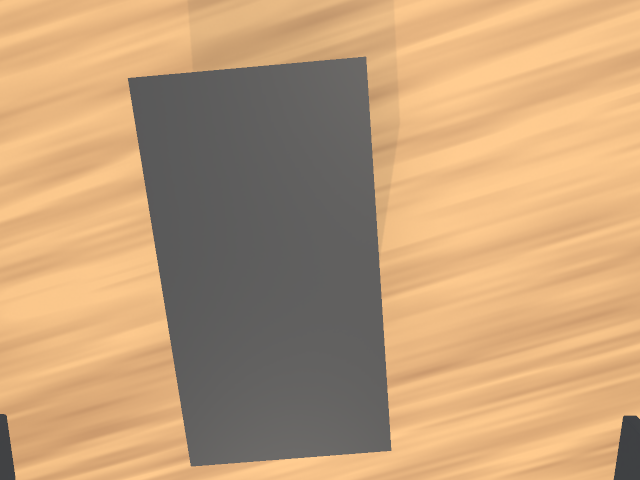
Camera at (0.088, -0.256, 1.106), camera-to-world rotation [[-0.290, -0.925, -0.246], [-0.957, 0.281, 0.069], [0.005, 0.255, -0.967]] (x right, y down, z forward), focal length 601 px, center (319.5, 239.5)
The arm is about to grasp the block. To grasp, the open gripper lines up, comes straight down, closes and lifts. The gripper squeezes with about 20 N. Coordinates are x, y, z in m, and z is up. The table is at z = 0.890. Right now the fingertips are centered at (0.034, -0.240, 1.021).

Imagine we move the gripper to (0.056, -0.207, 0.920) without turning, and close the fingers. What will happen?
A finger hits the block on the way in.
